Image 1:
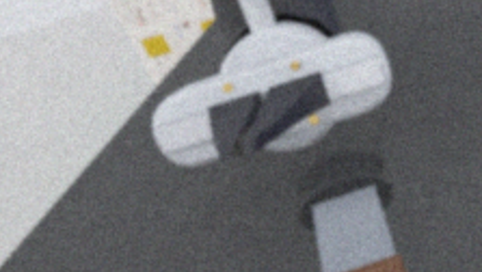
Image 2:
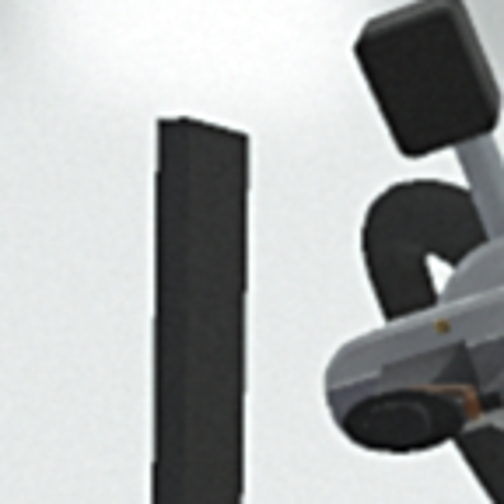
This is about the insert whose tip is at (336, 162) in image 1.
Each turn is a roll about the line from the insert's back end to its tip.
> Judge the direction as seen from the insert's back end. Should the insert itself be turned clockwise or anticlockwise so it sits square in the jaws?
Clockwise

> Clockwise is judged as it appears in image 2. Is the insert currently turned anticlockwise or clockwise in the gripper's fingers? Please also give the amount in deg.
16° clockwise
